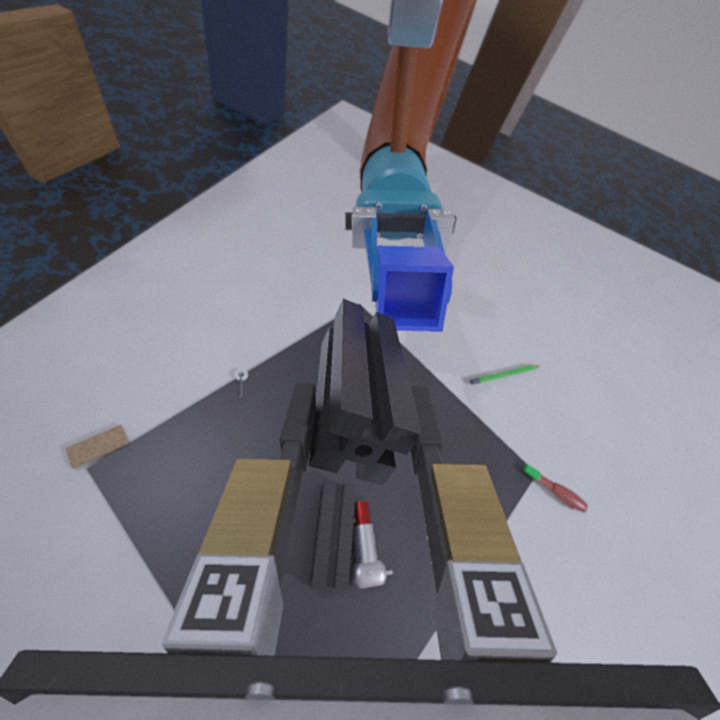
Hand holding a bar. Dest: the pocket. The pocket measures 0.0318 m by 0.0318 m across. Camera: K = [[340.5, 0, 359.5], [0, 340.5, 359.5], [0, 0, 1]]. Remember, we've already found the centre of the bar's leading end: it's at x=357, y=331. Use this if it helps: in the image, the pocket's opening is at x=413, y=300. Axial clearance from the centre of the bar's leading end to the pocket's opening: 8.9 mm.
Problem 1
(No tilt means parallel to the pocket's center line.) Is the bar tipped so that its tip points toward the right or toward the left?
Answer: Its tip points toward the left.
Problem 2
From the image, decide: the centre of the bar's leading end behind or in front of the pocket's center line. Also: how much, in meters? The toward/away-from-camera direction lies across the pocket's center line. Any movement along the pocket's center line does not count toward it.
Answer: behind, 0.0099 m
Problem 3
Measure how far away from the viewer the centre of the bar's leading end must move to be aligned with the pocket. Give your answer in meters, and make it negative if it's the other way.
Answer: -0.0099
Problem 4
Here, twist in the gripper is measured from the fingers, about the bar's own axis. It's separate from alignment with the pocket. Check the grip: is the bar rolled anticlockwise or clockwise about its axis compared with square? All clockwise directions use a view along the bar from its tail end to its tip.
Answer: clockwise
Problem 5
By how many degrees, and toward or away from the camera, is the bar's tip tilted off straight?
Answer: 2 degrees, toward the camera.
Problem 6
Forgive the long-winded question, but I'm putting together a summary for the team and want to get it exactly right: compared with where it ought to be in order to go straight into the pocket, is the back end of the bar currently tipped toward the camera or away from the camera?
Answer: Away
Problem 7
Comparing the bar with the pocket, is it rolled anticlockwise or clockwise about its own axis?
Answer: clockwise
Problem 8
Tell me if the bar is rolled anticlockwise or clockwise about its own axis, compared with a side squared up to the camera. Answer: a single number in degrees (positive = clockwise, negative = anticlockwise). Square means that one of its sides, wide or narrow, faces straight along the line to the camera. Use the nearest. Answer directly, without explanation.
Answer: 27
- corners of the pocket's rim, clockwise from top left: x=386, y=270, x=447, y=272, x=438, y=327, x=382, y=325
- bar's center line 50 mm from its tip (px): x=360, y=389
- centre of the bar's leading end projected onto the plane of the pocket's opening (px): x=357, y=323
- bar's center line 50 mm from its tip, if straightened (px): x=355, y=385
